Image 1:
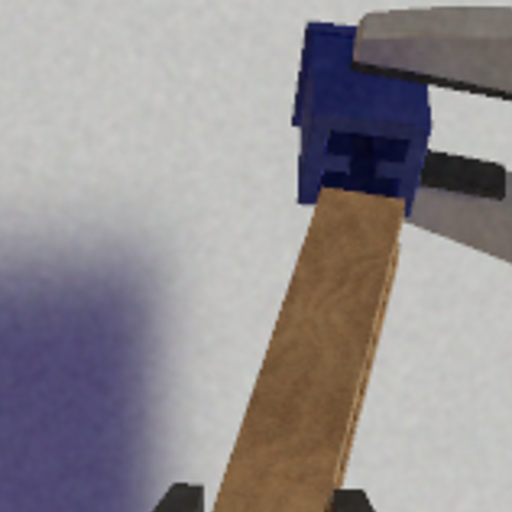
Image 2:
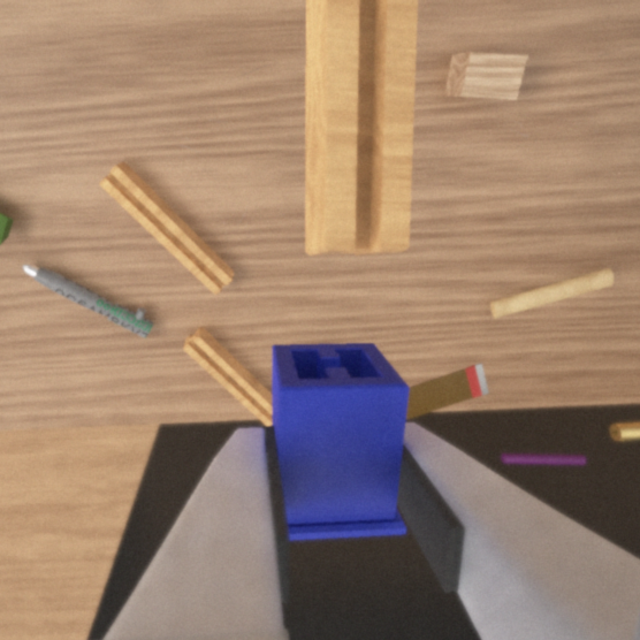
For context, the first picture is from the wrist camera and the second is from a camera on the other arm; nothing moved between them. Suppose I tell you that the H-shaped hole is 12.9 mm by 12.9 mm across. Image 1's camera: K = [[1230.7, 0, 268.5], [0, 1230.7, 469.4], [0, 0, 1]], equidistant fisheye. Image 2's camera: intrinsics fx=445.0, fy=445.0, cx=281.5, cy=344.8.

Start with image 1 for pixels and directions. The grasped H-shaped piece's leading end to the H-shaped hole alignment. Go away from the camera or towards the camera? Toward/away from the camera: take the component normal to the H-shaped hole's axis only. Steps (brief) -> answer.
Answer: Image 1: leading end at (361, 223), H-shaped hole at (363, 167)
Image 2: leading end at (353, 253), H-shaped hole at (333, 362)
Let g be the gap along the axis, d the offset away from image 1's camera, and s the offset to the right in image 1
s ≈ -0.4 mm
In image 1 it looks 8.5 mm out along the axis: 0.6 g + 0.8 d = 8.5
In image 2 it looks 17.0 mm out along the axis: 0.93 g - 0.14 d - 0.34 s = 17.0
Solving: g = 17.7 mm, d = -2.7 mm
Answer: Away

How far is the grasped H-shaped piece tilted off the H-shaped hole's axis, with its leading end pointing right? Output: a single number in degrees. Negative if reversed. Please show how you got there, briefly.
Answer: Leading end at (361, 223)
50 mm back along its center line: (289, 470)
If it were straight, that would be at (366, 485)
The difference has a component of 76.6 px left
At about 8.12 px/mm, that's 76.6 / 8.12 = 9.4 mm
Its rear end leans asin(9.4 / 50) = 11° that way, so its leading end points right
Answer: 11

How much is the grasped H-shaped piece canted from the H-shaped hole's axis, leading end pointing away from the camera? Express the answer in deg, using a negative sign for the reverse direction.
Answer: 2

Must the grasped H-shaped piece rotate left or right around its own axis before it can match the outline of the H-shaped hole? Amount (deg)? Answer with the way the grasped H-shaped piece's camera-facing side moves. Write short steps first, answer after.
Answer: Across its leading end, its midline runs from (325, 217) to (398, 229)
Matched to the H-shaped hole, that would run from (325, 215) to (398, 232)
So it's rolled about 6° left
Answer: Right, 6°

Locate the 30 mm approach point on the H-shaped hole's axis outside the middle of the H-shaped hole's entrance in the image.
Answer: (366, 292)

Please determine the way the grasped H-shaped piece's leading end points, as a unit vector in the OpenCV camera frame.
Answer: [0.23, -0.74, 0.63]

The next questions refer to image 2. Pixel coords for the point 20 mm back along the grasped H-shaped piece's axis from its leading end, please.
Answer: (355, 116)

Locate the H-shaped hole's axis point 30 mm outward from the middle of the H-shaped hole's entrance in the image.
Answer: (342, 168)

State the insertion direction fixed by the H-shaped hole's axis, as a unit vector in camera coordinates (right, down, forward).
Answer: [0.00, 0.94, 0.33]

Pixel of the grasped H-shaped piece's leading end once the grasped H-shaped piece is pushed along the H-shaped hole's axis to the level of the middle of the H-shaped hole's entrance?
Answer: (347, 359)

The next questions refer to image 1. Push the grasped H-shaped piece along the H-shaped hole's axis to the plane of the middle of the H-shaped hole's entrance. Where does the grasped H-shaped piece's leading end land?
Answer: (360, 154)
